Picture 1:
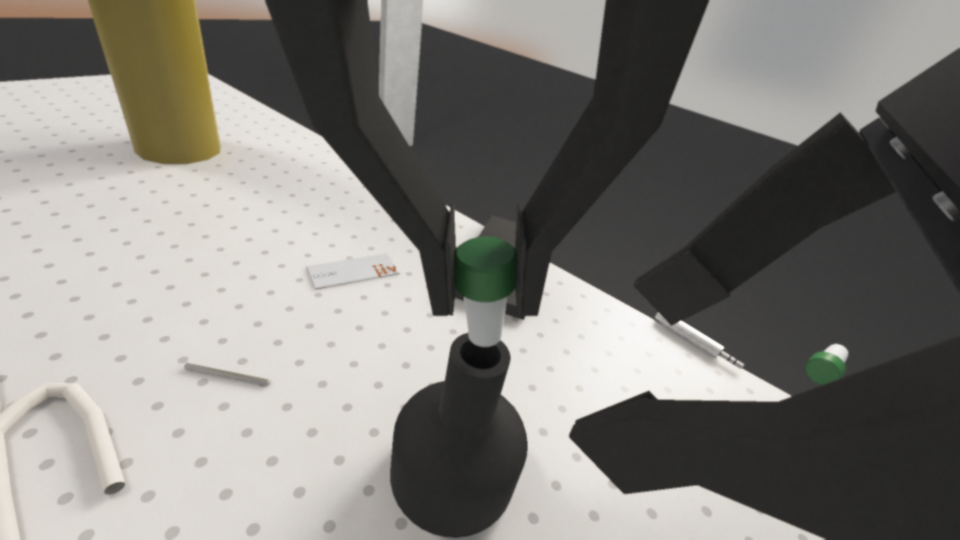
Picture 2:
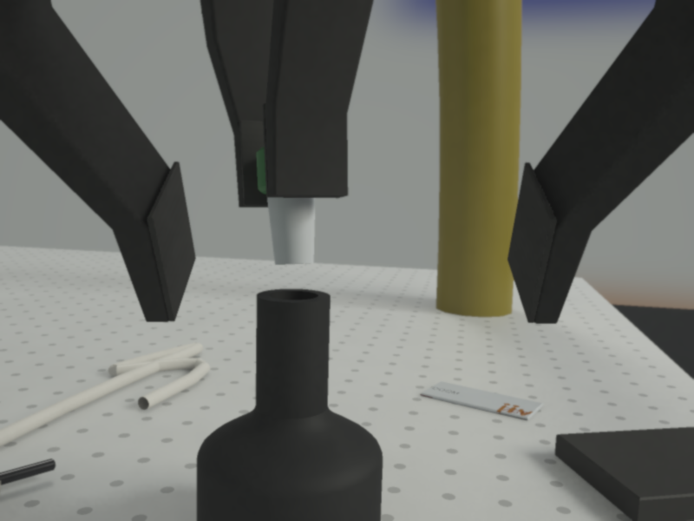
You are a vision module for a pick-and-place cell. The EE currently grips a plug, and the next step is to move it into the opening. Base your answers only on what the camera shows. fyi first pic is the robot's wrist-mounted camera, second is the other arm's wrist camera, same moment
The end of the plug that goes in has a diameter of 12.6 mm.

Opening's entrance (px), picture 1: (480, 353)
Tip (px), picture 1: (485, 334)
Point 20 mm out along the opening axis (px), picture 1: (491, 307)
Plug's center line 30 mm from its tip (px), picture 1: (485, 255)
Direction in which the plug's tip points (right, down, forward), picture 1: [0.00, 0.81, 0.59]
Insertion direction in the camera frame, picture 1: [-0.16, 0.80, 0.58]
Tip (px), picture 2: (294, 264)
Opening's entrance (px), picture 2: (293, 295)
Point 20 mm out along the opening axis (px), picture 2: (294, 221)
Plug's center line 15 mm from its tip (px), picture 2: (291, 208)
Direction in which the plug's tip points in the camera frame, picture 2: [0.05, 1.00, -0.01]
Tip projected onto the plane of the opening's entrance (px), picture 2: (293, 295)
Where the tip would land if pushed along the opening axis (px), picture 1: (480, 353)

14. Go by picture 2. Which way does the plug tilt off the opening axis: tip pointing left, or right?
Right
